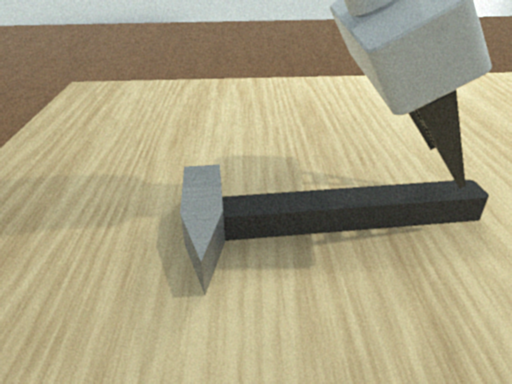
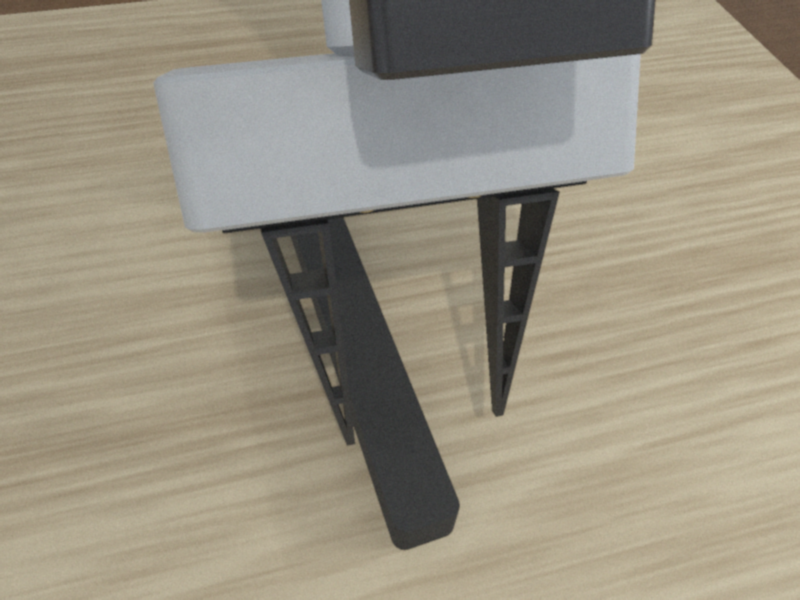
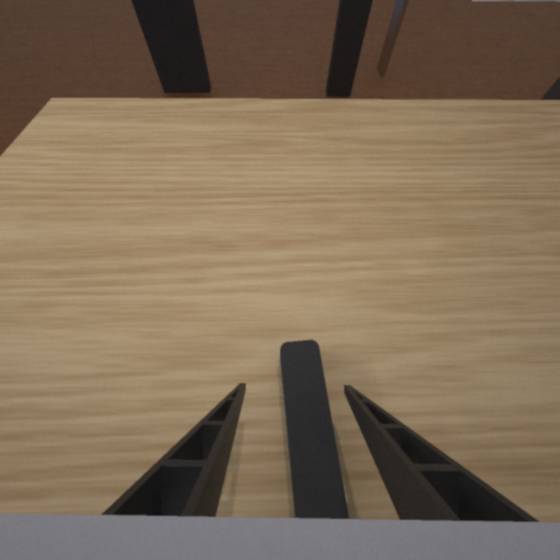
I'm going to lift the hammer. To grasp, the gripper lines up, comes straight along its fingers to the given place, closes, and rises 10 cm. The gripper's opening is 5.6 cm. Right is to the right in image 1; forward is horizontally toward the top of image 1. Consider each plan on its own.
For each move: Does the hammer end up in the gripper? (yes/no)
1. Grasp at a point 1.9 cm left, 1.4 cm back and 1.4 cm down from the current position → no
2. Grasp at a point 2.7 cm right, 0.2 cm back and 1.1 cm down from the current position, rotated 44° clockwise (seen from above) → no
